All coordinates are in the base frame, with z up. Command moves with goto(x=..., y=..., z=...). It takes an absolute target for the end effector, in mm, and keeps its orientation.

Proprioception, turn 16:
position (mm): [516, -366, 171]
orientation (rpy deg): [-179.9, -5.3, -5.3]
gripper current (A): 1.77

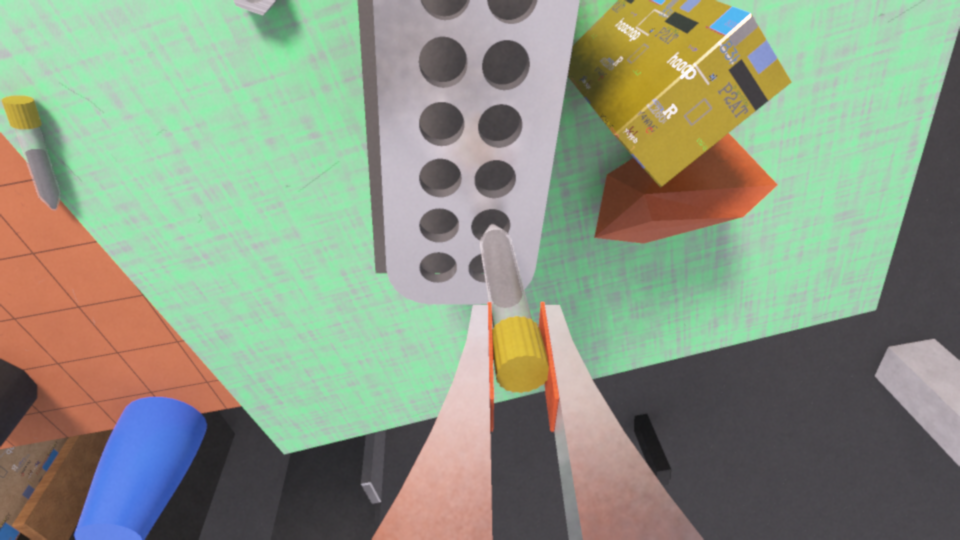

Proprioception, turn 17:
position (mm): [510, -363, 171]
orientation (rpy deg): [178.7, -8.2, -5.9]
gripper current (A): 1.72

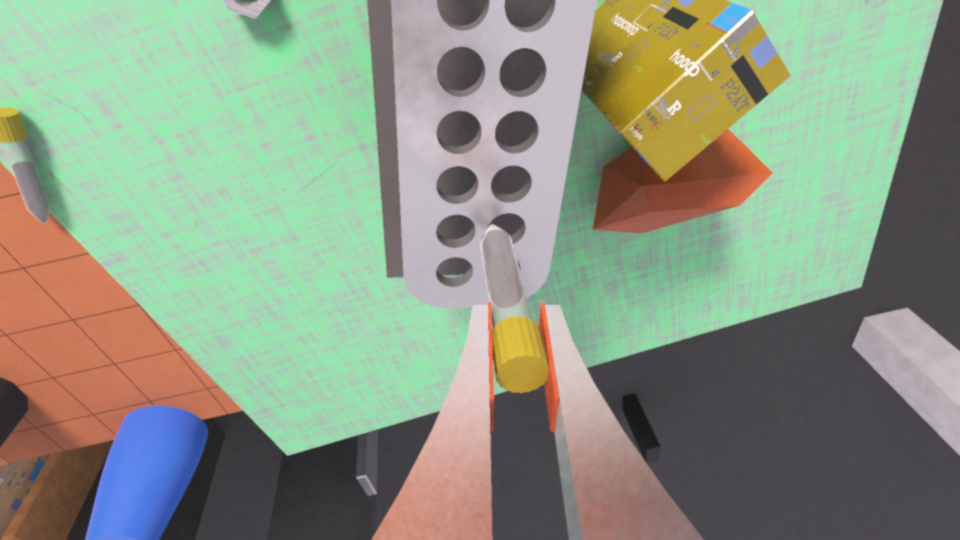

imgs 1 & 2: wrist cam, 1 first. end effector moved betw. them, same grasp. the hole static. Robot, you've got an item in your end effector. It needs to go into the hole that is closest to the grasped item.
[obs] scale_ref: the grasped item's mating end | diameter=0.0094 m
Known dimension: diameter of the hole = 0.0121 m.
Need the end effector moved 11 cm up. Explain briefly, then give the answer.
Now at [510, -363, 171]
Move by [0, 0, 110]
x: 510 + 0 = 510
y: -363 + 0 = -363
z: 171 + 110 = 281
=> goto(x=510, y=-363, z=281)

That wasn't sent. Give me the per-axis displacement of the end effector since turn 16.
[-6, 3, 0]

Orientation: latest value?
[178.7, -8.2, -5.9]
